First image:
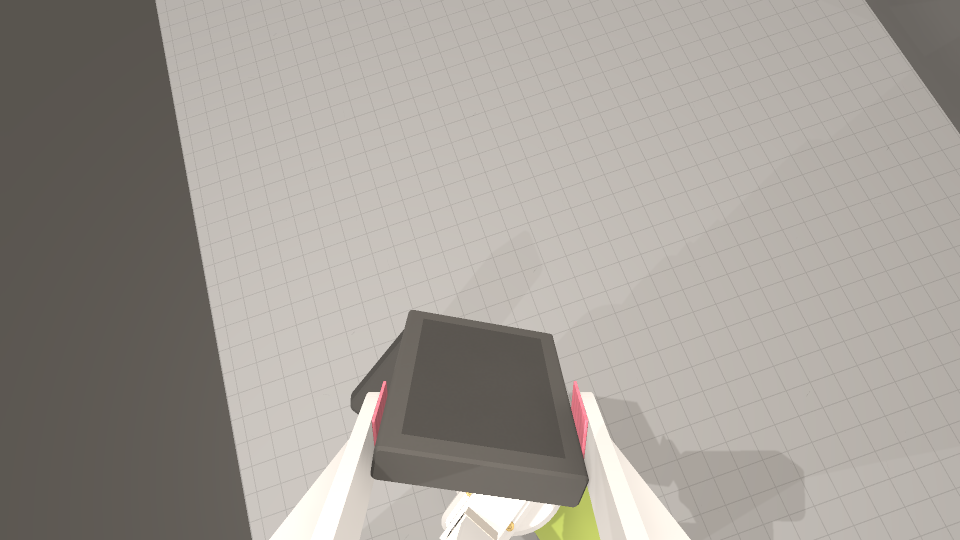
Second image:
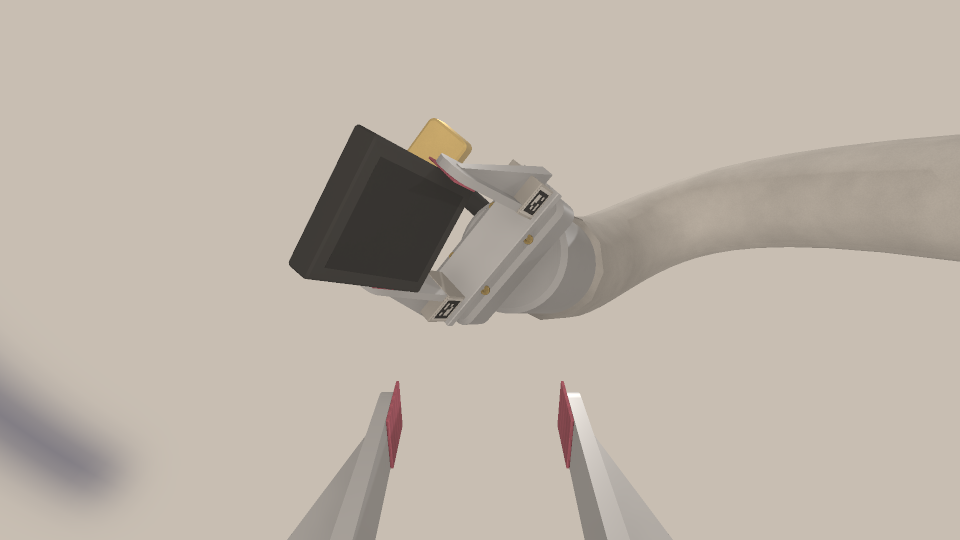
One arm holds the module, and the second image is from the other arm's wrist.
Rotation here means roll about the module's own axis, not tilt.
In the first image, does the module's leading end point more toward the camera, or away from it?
away
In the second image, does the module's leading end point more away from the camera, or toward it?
toward
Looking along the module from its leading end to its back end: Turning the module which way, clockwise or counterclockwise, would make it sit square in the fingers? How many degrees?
clockwise, 12°
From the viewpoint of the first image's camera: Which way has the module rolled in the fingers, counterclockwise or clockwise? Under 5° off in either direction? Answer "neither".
clockwise
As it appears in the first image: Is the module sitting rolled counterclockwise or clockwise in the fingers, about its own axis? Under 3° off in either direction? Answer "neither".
clockwise
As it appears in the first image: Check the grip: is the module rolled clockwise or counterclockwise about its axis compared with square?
clockwise
